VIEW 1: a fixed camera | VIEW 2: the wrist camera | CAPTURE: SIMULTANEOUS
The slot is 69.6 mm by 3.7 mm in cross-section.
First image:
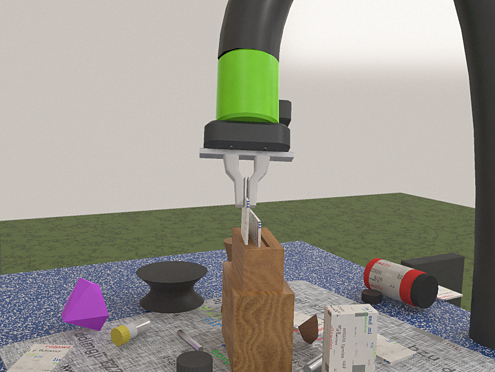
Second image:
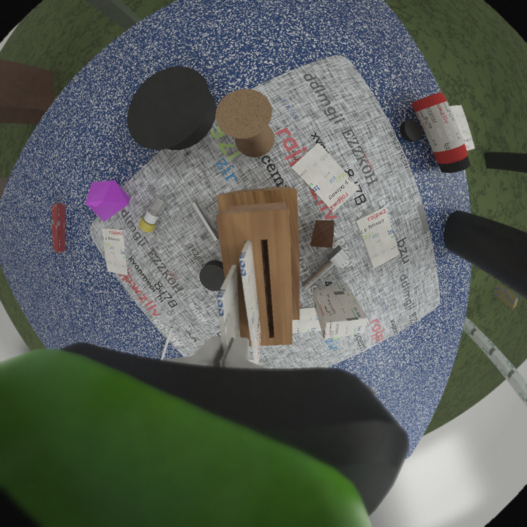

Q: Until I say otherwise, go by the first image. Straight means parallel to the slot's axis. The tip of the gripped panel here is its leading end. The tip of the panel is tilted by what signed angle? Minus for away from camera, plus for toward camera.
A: +5°

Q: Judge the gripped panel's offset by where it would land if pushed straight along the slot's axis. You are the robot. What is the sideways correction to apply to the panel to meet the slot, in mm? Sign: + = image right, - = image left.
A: +18.3 mm

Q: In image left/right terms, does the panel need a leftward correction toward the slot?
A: No

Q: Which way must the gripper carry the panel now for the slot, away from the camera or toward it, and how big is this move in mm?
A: Away from the camera, 16.1 mm.

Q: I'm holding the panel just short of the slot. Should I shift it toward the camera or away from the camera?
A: I should shift it away from the camera.

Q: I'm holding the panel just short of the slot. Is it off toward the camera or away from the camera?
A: It's off toward the camera.
